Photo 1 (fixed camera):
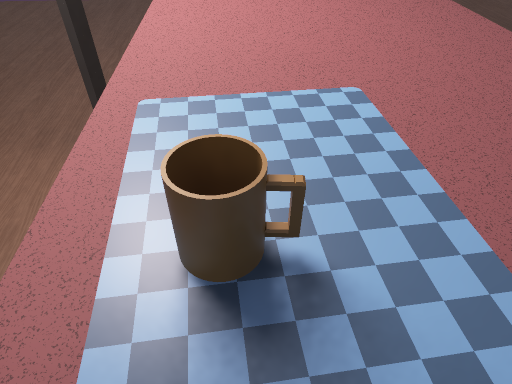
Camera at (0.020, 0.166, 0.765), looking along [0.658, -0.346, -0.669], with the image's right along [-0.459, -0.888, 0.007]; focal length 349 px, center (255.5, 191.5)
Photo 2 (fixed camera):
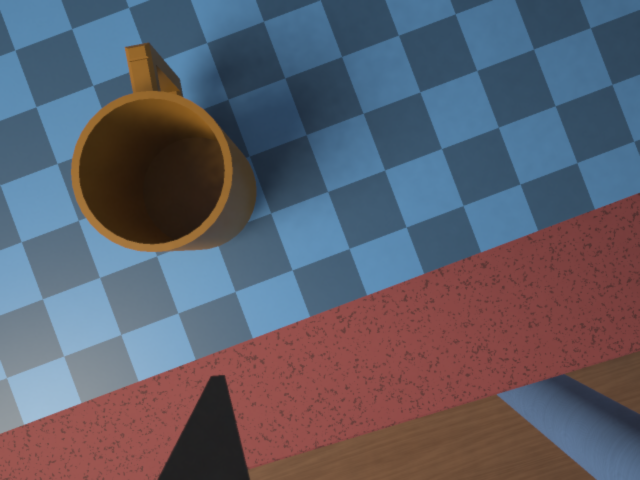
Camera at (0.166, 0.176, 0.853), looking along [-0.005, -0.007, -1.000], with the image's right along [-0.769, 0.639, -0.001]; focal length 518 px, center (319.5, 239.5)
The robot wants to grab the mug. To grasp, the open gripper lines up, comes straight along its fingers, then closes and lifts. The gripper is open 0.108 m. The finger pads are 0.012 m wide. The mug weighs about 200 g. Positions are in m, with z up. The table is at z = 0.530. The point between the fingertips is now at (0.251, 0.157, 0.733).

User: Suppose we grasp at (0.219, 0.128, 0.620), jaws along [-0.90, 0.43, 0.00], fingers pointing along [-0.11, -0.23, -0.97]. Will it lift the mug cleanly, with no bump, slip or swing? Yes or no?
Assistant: No
